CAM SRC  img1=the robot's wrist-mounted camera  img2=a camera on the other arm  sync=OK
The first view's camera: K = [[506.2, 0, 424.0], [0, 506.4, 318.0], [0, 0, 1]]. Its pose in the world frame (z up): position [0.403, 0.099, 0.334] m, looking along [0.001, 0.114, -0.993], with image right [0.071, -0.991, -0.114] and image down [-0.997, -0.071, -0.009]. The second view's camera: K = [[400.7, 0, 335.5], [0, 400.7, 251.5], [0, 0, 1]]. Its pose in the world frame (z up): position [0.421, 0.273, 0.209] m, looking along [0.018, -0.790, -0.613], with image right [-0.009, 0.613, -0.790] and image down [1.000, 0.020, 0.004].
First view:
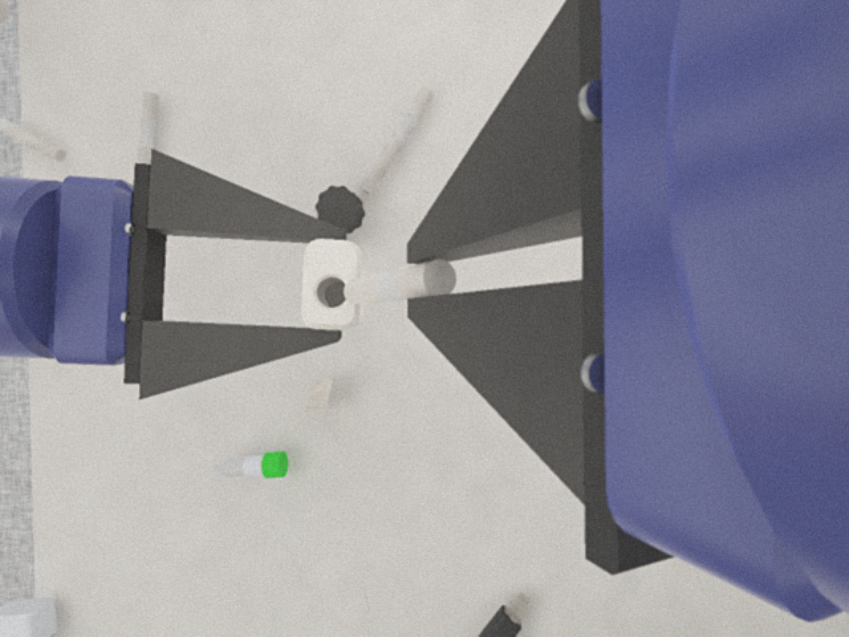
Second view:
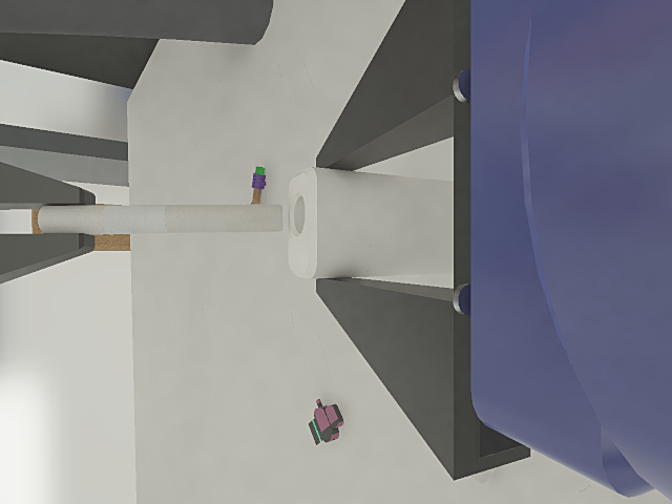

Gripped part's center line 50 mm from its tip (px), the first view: (401, 284)
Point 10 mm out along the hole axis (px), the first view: (329, 290)
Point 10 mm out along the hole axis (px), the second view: (268, 213)
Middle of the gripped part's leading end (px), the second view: (282, 218)

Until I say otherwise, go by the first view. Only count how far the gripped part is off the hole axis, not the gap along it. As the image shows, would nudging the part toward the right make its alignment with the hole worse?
Yes
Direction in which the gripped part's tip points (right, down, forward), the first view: [-0.41, 0.00, 0.91]
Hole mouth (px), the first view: (331, 292)
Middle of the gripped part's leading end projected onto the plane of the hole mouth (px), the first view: (355, 292)
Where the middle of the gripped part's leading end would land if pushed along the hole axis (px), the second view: (288, 218)

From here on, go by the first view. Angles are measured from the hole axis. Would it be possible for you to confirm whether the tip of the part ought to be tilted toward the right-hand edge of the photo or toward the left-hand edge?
It ought to be tilted toward the right-hand edge.

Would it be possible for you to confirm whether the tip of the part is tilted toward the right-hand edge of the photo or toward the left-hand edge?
It is tilted toward the left-hand edge.
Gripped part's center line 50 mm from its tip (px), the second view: (133, 219)
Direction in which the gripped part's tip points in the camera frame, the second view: [0.99, -0.02, 0.12]
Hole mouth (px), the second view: (297, 214)
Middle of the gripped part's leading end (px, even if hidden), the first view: (355, 291)

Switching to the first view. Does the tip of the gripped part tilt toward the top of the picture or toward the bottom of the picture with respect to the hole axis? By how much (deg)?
0 degrees

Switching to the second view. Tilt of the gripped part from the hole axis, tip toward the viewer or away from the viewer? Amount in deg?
Toward, 19 degrees

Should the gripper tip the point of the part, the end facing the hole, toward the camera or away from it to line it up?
Away from it
